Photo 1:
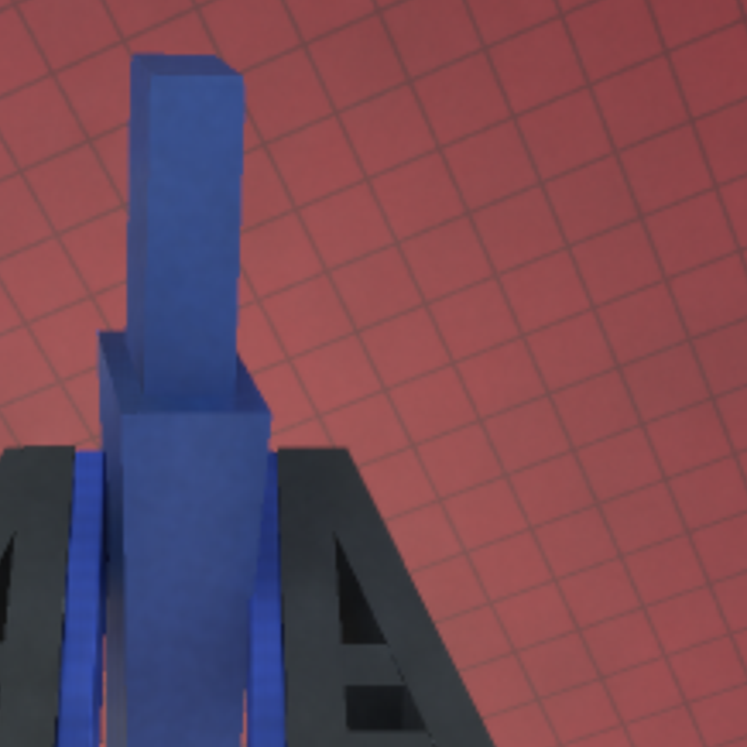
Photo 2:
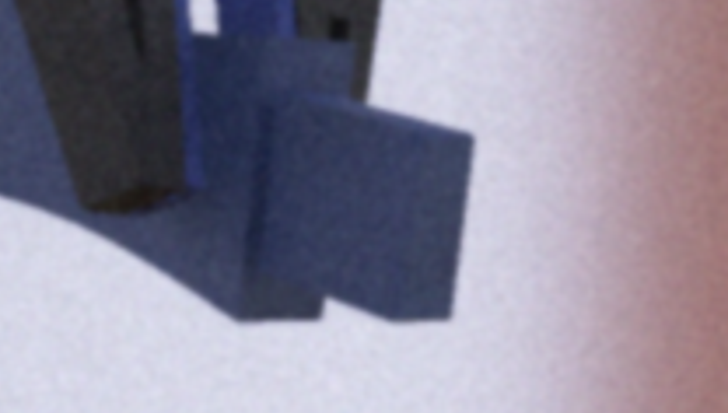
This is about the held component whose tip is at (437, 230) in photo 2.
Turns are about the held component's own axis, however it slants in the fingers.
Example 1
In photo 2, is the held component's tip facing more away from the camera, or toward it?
Toward
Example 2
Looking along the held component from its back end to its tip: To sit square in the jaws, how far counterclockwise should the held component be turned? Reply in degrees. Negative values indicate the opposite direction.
6
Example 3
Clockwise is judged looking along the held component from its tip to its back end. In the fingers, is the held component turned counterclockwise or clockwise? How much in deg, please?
Counterclockwise, 6 deg
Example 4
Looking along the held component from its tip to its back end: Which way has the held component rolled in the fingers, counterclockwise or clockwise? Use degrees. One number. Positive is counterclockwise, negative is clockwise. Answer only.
6
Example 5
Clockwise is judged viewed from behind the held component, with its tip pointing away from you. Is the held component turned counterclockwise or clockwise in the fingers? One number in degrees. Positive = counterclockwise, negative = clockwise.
-6
